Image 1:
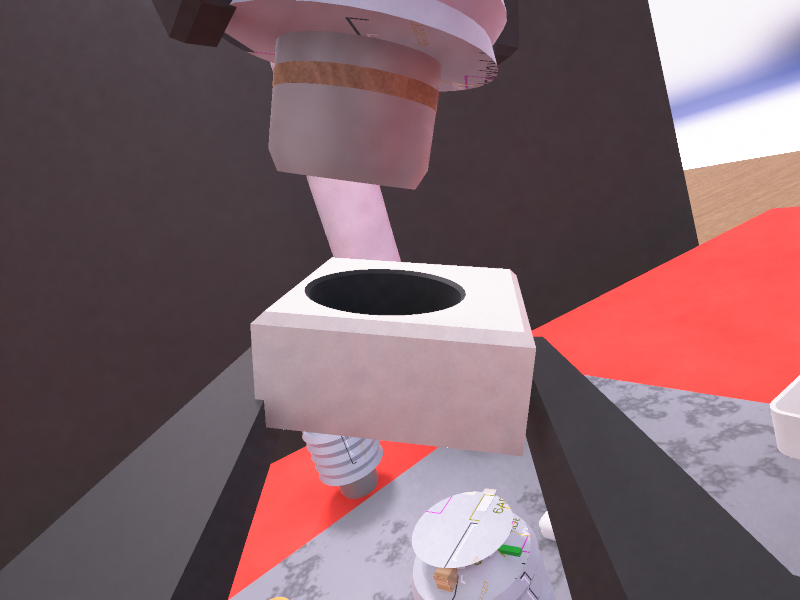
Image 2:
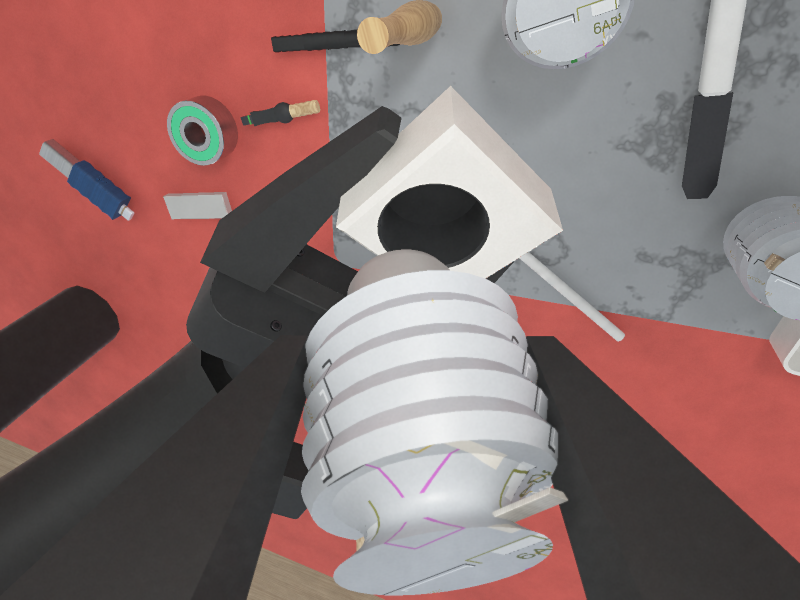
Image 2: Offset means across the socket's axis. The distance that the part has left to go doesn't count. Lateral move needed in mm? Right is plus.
10 mm
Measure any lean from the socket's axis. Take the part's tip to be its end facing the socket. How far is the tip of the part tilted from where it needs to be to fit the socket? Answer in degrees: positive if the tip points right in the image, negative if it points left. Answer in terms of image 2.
-8°
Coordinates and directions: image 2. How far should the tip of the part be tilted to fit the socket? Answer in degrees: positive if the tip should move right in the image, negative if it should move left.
+8°
